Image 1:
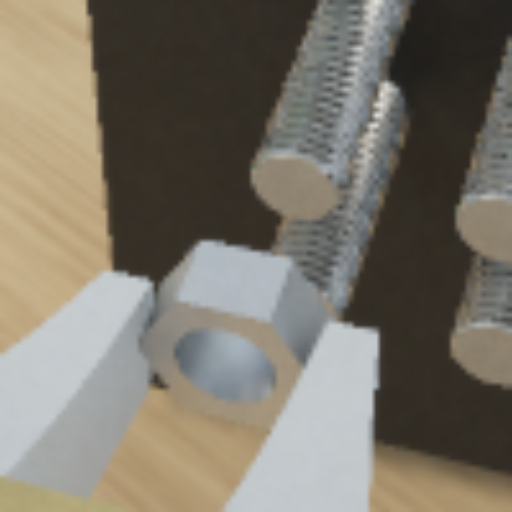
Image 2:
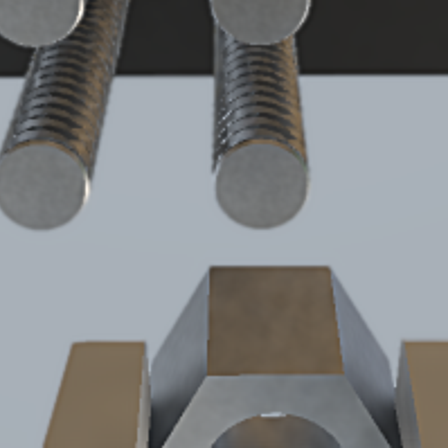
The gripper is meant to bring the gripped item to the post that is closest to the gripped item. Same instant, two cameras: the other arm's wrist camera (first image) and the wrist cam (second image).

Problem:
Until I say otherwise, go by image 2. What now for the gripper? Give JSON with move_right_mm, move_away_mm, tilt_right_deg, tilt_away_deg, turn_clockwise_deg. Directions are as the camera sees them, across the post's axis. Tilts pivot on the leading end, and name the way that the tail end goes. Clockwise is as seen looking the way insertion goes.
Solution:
{"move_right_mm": -0.1, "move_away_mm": 0.0, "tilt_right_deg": 0, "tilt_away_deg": 0, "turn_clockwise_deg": 0}
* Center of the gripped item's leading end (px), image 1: (249, 302)
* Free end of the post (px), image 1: (294, 188)
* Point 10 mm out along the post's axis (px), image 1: (268, 256)
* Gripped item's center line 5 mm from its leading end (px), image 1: (235, 339)
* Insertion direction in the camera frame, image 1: [0.37, -0.59, 0.72]
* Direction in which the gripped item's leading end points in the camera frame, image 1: [0.38, -0.59, 0.72]
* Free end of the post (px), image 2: (261, 186)
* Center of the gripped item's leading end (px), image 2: (270, 356)
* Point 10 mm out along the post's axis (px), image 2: (265, 280)
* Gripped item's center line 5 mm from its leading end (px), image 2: (273, 426)
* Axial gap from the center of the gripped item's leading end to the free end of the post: 16.5 mm
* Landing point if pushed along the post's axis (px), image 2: (262, 186)
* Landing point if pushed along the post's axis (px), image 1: (293, 188)
